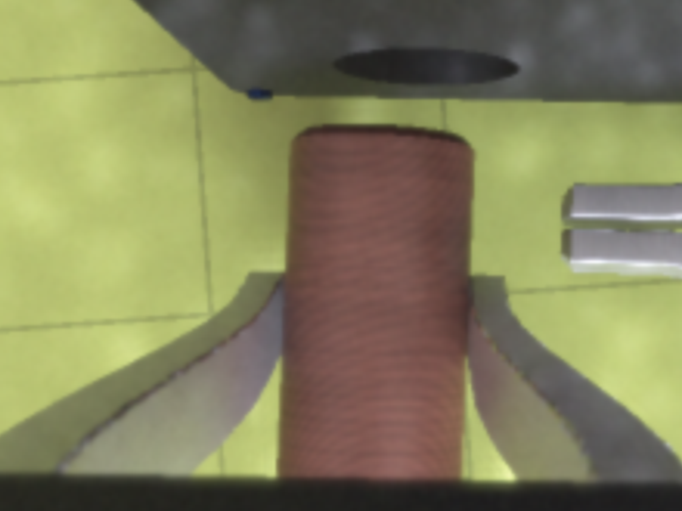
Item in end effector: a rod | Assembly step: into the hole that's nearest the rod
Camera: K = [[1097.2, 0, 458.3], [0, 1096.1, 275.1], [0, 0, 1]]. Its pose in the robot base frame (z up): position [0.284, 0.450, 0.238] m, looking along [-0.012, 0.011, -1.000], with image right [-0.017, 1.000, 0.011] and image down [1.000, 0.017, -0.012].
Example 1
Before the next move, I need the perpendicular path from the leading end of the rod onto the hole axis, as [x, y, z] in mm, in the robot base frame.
[0.0, 7.2, -0.1]
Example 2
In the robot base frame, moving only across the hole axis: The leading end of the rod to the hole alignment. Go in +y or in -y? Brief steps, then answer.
Move right ≈ 7.2 mm, along [0.00, 1.00, -0.04]
Move away from the camera ≈ -0.2 mm, along [0.00, -0.04, -1.00]
y: 7.2 × 1.0 + -0.2 × -0.04 = 7.2 mm
Final answer: +y
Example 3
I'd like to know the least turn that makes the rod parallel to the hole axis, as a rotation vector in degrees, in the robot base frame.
[0, 0, 1]
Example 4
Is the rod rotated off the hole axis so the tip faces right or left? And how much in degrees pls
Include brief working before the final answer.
Tip at (383, 135)
50 mm back along its center line: (371, 430)
If it were straight, that would be at (378, 430)
The difference has a component of 6.7 px left
At about 5.93 px/mm, that's 6.7 / 5.93 = 1.1 mm
Its tail end leans asin(1.1 / 50) = 1° that way, so its tip points right
Final answer: Right, 1°
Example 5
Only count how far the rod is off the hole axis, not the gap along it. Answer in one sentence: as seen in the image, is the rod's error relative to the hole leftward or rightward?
Its error is leftward.
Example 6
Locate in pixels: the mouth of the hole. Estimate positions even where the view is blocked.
(427, 68)
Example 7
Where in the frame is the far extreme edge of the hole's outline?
(425, 85)
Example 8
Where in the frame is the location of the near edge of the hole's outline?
(429, 47)
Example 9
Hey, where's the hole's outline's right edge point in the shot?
(519, 70)
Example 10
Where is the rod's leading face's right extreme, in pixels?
(463, 139)
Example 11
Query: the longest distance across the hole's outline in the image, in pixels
187 px
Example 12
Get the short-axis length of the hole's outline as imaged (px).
37 px
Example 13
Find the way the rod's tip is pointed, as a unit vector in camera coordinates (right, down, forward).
[0.04, -1.00, 0.01]
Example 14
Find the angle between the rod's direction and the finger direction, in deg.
72°
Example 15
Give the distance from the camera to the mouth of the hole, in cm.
19.0 cm
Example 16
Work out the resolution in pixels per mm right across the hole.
5.9
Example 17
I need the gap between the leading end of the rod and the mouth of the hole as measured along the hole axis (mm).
11.6 mm
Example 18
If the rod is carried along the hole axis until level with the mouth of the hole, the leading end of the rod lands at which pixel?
(384, 67)
